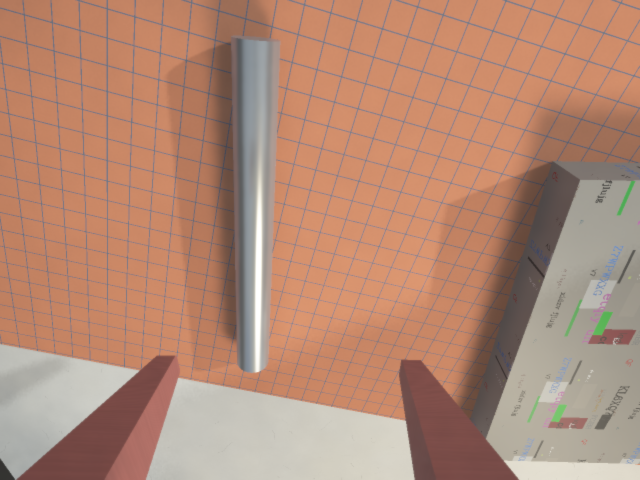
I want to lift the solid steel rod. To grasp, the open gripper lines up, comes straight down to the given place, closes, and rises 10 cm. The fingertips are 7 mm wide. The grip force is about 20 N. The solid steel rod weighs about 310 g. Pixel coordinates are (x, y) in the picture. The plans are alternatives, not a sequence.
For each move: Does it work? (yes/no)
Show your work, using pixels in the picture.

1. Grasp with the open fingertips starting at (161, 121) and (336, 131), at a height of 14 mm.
Way in: clear.
The fingers overlap it by 4 mm from their tips.
They meet a corner or a slope.
That's too steep for friction to hold.
Answer: no

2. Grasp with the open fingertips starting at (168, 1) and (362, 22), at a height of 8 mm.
Way in: clear.
Between the pads: nothing. They close 5 mm to the side of it.
Answer: no

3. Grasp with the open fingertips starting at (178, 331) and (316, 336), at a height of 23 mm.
Way in: clear.
Between the pads: nothing. They close 5 mm short of it.
Answer: no
